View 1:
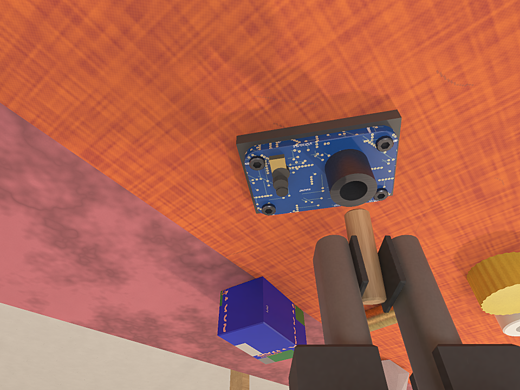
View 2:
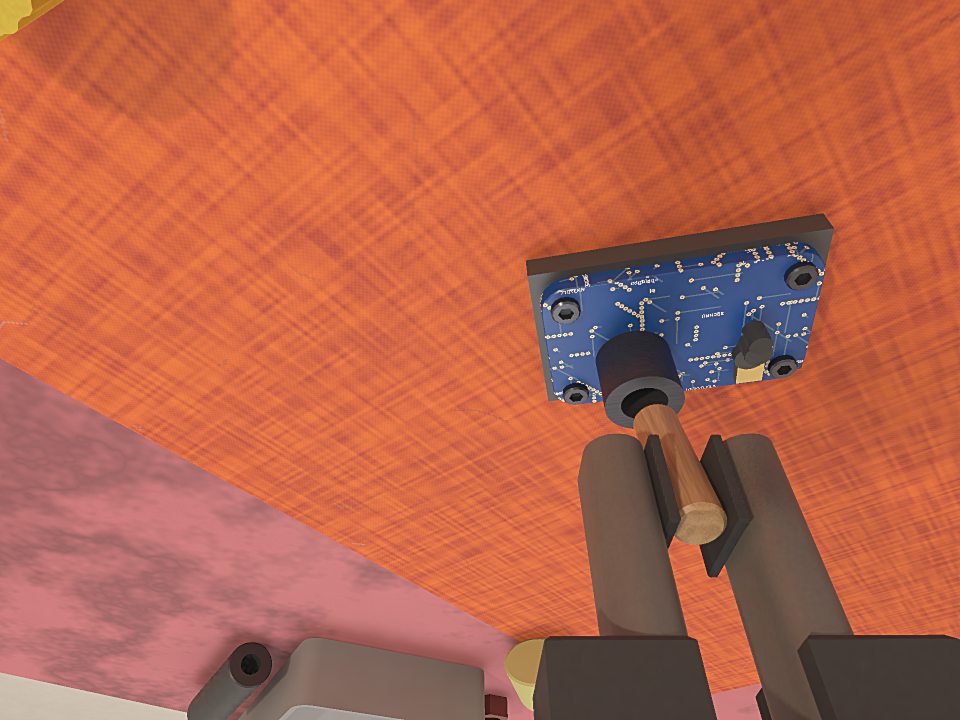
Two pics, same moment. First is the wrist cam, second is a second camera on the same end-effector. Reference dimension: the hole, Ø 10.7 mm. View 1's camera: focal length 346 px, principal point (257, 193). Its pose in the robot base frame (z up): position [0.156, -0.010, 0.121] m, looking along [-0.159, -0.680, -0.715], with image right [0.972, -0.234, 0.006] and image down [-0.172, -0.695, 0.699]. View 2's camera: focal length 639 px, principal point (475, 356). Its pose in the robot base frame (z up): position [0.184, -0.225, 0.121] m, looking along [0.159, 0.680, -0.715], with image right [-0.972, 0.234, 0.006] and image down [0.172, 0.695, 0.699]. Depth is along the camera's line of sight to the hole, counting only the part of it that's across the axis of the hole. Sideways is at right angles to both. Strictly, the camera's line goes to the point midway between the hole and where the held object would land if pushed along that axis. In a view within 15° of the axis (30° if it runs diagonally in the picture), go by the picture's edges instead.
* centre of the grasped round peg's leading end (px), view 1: (356, 212)
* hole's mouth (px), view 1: (353, 190)
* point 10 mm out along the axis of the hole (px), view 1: (359, 209)
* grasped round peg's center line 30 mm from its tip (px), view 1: (370, 293)
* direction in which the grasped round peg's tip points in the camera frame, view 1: [-0.03, -0.88, 0.47]
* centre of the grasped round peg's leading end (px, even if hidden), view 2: (654, 421)
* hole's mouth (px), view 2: (644, 403)
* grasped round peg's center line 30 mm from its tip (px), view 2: (695, 515)
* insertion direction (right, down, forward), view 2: [-0.01, -0.70, 0.72]
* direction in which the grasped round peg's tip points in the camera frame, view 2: [0.02, -0.45, 0.89]
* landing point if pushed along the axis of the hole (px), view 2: (647, 392)
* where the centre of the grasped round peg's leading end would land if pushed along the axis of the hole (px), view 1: (352, 197)

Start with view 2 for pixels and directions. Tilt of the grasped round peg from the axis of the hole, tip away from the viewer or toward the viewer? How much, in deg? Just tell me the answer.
away, 17°

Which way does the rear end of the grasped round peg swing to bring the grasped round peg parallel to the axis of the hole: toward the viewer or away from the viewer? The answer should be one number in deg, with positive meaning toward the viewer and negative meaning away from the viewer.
-17

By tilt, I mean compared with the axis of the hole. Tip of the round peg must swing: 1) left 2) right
2

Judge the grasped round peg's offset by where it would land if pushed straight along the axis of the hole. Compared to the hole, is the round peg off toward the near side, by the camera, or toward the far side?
Toward the near side, 3.5 mm.

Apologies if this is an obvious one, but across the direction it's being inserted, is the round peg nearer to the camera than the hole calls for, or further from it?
nearer

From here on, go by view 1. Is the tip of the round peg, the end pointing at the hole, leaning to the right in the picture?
Yes

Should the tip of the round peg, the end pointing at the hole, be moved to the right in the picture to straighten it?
No
